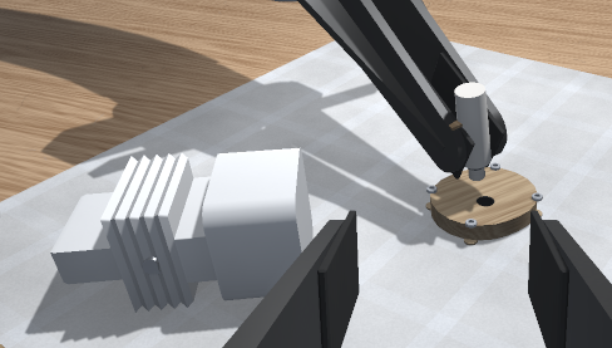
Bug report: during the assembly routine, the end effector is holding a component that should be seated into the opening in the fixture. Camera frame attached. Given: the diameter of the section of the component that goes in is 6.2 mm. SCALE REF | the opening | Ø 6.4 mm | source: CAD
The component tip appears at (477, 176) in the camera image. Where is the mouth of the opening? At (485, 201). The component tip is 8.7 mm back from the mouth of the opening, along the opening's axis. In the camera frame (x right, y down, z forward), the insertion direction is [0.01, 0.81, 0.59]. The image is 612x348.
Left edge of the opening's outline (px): (476, 201)
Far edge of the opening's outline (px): (485, 196)
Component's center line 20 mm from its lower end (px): (473, 130)
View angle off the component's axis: 54°
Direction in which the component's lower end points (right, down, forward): [0.10, 0.76, 0.64]
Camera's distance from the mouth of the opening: 25.0 cm
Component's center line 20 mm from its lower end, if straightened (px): (478, 128)
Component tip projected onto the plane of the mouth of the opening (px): (476, 196)

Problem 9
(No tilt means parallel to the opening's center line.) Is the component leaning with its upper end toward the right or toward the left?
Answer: Its upper end is leaning toward the left.

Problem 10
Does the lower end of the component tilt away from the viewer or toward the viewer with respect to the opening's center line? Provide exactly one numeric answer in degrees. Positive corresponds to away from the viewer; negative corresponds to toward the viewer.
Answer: 4

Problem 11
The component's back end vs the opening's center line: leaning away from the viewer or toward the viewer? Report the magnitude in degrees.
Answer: Toward, 4°

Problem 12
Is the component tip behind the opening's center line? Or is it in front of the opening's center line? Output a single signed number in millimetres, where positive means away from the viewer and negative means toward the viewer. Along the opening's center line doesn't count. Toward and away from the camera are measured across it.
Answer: 3.3

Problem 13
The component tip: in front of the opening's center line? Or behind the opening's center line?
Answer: Behind
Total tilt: 7°
